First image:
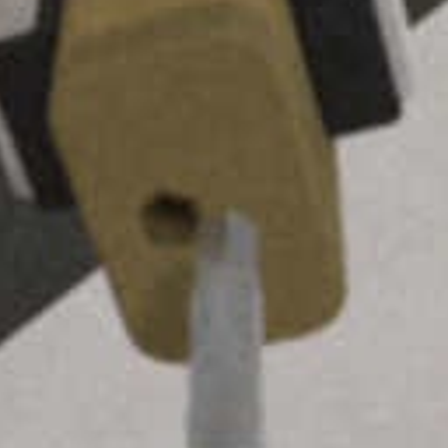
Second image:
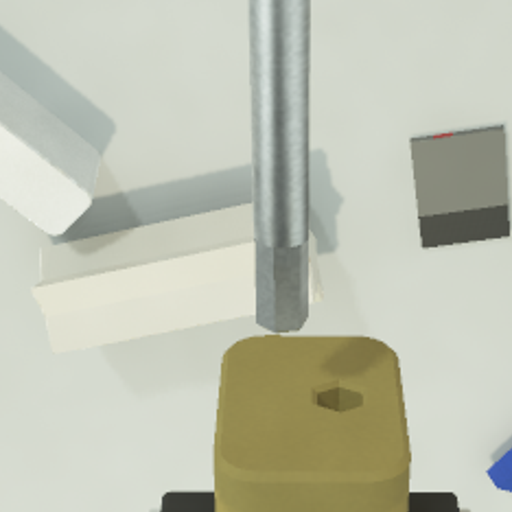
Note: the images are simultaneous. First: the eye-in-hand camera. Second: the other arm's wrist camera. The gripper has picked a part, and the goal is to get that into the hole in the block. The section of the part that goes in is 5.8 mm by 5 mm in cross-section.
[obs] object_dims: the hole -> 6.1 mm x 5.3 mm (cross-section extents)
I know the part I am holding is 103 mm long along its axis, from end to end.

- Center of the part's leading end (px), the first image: [227, 235]
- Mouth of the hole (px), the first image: [169, 224]
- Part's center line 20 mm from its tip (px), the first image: [226, 362]
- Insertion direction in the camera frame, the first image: [-0.01, -0.65, 0.76]
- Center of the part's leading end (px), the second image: [282, 323]
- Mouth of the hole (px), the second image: [339, 395]
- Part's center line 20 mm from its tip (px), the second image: [280, 140]
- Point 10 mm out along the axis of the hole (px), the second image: [341, 317]
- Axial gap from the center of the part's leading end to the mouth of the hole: 11.1 mm
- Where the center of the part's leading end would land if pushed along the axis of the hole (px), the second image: [283, 411]
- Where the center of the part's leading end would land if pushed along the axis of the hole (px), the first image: [227, 173]
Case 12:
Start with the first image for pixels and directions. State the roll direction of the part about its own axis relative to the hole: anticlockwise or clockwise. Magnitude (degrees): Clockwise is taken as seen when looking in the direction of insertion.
Clockwise, 16 degrees
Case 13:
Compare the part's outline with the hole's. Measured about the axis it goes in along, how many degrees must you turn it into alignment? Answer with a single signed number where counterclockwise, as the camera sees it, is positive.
+16 degrees
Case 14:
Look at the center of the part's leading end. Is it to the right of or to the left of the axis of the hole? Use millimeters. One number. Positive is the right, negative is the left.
5.2
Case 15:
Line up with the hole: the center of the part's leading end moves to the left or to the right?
Left
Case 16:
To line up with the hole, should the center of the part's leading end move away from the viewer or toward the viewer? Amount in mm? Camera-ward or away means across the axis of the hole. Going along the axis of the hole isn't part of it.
Away, 5.4 mm
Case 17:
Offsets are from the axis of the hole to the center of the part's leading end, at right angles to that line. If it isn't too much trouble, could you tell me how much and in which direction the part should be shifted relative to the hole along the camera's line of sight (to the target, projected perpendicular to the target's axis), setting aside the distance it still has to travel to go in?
5.4 mm away from the camera
